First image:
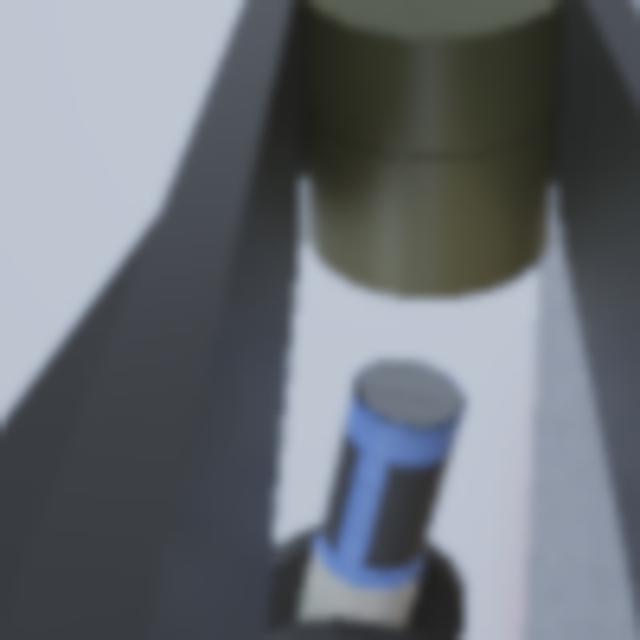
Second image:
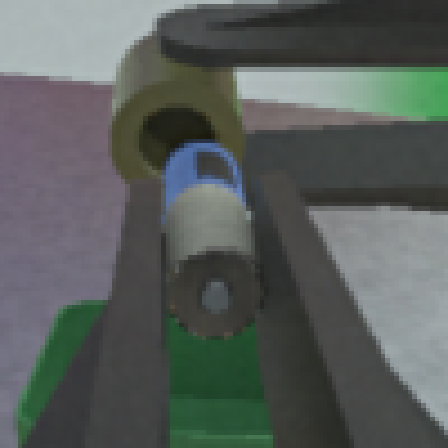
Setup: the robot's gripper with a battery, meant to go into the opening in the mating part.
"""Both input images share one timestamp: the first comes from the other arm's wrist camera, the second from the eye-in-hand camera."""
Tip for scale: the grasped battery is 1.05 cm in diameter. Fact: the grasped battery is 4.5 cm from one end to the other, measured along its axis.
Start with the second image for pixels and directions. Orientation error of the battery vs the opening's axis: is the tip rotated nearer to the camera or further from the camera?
Further

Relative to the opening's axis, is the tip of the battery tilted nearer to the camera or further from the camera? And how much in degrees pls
Further, 10°
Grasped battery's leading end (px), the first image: (410, 390)
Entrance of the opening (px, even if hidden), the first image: (429, 230)
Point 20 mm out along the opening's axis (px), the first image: (425, 408)
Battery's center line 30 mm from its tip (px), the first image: (353, 613)
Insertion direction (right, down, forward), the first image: [0.00, -0.90, -0.43]
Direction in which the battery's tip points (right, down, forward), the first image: [0.18, -0.89, -0.42]
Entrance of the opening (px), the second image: (177, 142)
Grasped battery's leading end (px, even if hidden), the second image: (201, 178)
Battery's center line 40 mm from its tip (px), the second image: (214, 280)
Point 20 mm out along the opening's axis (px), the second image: (178, 203)
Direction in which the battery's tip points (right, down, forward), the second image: [-0.02, -0.31, 0.95]
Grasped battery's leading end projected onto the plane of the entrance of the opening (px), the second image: (198, 134)
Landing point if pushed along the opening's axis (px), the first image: (411, 251)

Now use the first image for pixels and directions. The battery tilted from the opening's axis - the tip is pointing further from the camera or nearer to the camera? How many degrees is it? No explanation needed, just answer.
0°
